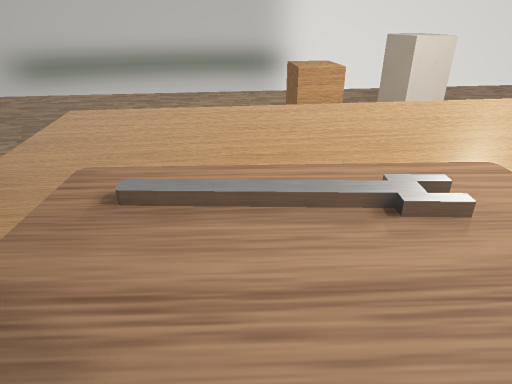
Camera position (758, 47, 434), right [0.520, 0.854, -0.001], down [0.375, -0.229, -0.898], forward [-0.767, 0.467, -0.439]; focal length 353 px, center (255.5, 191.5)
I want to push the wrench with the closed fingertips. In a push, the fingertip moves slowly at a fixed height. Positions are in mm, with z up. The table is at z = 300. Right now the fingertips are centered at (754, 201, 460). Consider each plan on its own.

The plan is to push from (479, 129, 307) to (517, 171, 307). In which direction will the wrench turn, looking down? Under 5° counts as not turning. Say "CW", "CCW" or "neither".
neither

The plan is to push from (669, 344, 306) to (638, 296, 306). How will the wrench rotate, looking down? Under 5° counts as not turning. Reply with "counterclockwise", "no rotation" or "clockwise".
no rotation

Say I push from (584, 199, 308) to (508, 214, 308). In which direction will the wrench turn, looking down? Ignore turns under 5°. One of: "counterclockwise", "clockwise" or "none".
clockwise

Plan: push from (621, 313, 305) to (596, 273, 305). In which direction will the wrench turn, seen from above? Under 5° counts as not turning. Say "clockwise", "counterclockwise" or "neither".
neither

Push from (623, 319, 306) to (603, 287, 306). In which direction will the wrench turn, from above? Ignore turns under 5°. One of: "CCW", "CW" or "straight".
straight

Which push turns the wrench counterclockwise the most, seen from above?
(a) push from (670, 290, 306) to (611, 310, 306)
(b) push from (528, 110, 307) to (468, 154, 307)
(a)

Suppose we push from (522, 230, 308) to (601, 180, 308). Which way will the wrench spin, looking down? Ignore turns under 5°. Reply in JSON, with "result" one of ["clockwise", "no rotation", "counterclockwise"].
{"result": "counterclockwise"}

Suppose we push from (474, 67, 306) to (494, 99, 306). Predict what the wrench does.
It slides along with almost no turn.

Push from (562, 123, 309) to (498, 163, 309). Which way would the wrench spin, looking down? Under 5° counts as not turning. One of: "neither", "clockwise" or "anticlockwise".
clockwise

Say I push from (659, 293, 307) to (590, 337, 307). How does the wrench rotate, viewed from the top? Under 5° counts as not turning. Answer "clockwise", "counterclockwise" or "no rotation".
counterclockwise

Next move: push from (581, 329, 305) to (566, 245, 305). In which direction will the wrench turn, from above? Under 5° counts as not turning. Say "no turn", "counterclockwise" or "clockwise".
no turn
